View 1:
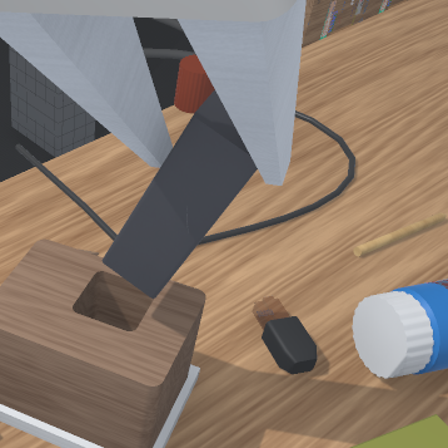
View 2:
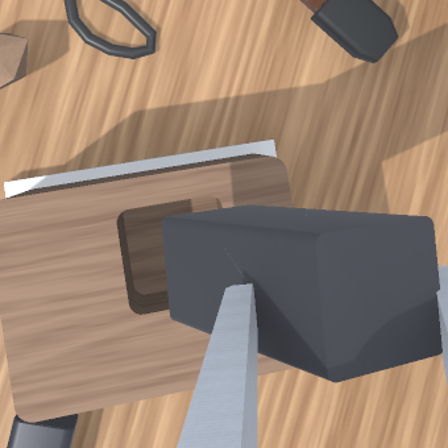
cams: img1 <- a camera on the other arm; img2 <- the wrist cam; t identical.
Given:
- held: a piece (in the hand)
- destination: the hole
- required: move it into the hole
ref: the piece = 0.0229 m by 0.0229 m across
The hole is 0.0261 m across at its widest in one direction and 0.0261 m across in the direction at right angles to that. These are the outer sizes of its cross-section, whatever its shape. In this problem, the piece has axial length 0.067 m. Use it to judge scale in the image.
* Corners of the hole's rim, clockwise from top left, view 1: [97, 269], [159, 289], [133, 333], [69, 310]
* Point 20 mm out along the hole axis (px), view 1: [119, 260]
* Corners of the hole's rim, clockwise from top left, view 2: [114, 211], [220, 193], [236, 296], [130, 316]
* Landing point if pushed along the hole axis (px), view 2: [209, 249]
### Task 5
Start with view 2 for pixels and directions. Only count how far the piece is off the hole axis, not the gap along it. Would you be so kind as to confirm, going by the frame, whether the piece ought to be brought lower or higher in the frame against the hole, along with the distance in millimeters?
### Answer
Lower, 1.2 mm
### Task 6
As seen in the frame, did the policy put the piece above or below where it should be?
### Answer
Above
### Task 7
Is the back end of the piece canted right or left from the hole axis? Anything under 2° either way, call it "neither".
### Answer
Right
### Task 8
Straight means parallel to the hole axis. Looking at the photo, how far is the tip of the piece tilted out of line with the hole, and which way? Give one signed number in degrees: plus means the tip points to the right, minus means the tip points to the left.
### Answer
-21°
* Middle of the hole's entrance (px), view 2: [176, 254]
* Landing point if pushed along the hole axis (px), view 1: [135, 307]
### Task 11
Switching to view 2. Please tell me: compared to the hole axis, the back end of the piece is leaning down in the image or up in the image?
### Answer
Up
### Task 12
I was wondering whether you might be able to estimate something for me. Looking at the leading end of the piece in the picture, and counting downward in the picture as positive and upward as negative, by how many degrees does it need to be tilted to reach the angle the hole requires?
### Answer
-2°
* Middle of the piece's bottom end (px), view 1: [141, 261]
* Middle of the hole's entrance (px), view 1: [115, 300]
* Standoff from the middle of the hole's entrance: 22.7 mm
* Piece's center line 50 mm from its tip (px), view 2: [327, 284]
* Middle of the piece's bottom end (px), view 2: [214, 261]
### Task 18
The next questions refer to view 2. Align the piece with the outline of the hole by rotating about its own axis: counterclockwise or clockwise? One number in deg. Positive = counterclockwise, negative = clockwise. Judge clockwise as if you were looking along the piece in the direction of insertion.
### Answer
+4
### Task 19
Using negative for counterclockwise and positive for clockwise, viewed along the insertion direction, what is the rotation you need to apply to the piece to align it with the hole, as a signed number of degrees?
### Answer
-4°
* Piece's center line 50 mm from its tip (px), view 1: [211, 163]
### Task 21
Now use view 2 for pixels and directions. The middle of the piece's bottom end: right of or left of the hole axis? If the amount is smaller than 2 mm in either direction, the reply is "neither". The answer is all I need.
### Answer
Right
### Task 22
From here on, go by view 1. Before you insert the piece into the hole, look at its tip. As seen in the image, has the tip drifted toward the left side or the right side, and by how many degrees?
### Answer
The left side, 19 degrees
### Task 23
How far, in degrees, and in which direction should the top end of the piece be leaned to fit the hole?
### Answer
19° to the left
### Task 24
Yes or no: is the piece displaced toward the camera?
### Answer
Yes
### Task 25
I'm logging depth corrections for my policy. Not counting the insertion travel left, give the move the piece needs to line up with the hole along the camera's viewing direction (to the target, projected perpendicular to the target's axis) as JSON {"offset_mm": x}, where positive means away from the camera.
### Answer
{"offset_mm": 2.7}
